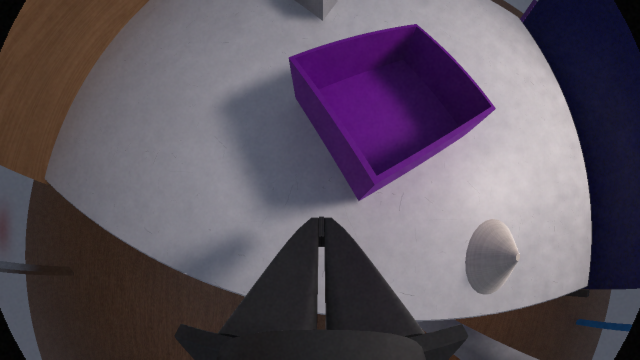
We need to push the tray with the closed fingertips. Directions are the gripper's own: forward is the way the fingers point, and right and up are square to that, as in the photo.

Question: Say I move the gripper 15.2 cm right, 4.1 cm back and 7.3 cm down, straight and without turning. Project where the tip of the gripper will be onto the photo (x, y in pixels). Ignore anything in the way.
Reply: (498, 305)

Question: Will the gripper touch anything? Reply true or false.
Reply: false
